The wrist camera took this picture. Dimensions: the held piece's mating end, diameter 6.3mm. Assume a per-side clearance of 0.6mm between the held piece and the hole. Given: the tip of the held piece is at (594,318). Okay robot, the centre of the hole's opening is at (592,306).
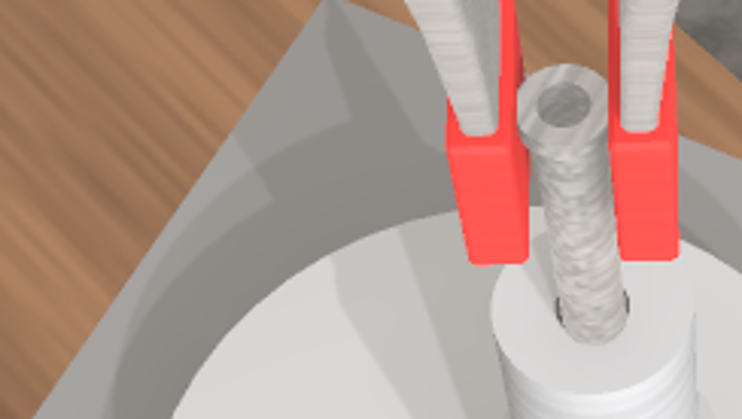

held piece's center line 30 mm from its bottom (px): (567,131)
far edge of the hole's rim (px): (588,274)
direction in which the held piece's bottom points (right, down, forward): [0.04, 0.39, 0.92]
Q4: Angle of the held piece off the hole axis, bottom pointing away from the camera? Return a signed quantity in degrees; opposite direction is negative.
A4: -1
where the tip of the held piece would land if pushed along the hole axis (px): (594,321)
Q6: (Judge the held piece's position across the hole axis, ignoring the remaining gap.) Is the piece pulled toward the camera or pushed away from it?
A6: pulled
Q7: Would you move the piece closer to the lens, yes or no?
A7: No
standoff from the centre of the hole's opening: 0.5 mm
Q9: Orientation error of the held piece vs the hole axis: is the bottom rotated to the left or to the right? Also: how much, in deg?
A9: right, 1°
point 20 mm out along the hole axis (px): (578,188)
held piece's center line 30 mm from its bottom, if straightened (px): (572,133)
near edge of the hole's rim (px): (596,338)
